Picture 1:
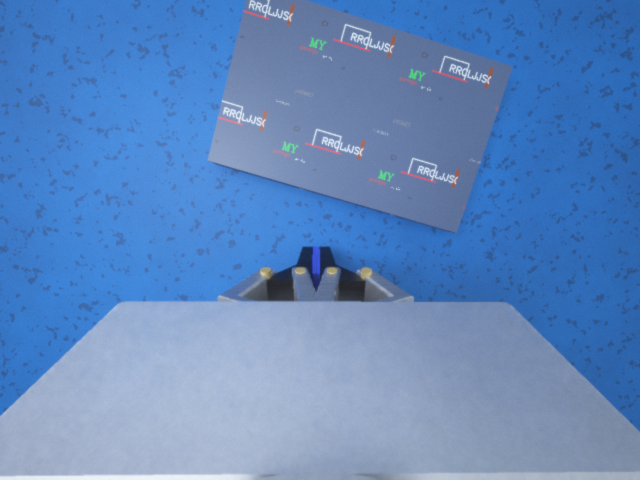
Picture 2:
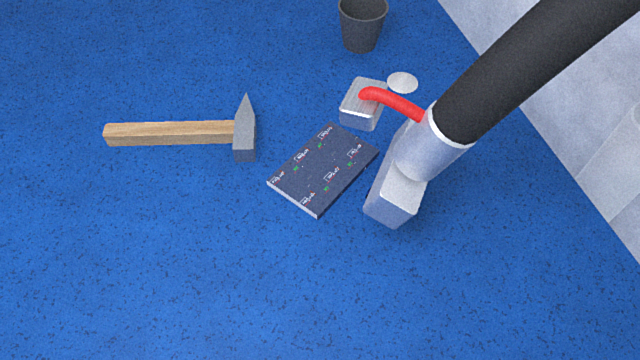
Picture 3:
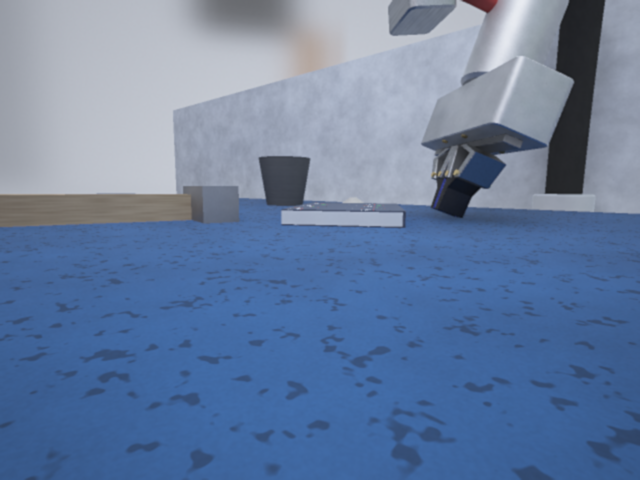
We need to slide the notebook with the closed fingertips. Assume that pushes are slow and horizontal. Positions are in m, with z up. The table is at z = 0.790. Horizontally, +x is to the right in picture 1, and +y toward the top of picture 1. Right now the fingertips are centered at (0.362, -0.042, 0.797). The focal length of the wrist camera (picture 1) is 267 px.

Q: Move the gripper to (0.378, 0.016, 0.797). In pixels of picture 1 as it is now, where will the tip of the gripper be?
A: (345, 159)

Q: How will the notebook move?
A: It slides along with almost no turn.
